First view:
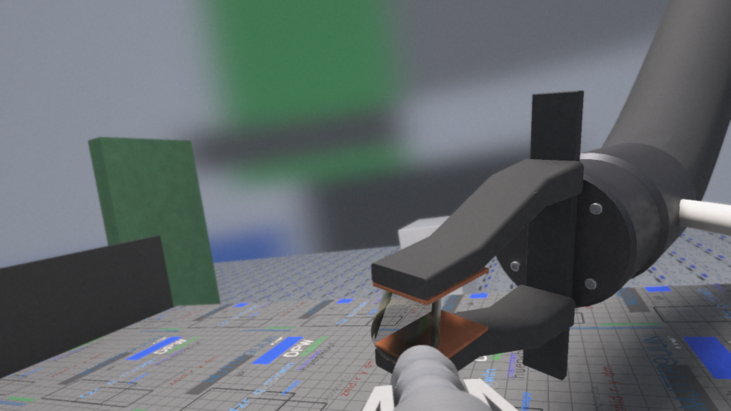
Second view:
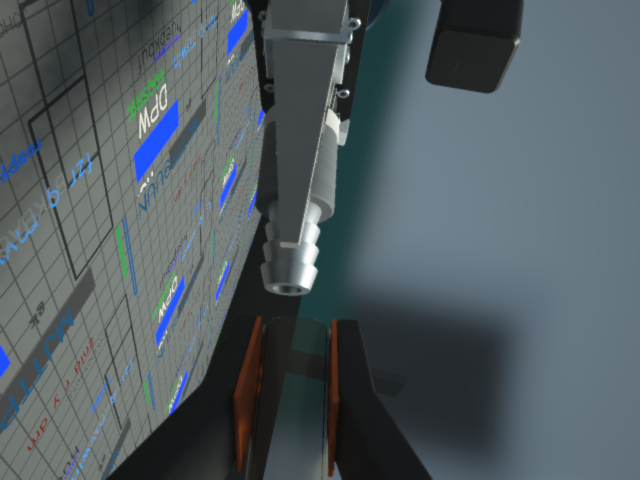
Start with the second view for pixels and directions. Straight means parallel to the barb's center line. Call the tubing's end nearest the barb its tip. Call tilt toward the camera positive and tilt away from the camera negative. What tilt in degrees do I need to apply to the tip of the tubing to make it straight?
+12.2°
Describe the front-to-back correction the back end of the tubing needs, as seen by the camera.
Leaning away from the camera
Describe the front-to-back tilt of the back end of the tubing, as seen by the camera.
Leaning toward the camera
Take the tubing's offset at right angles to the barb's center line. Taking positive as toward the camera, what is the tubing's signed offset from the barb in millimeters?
-2.8 mm
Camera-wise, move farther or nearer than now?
Nearer
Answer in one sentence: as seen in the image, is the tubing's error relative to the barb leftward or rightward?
Its error is rightward.
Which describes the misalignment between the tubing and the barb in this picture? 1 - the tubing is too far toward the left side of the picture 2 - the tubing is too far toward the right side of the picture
2
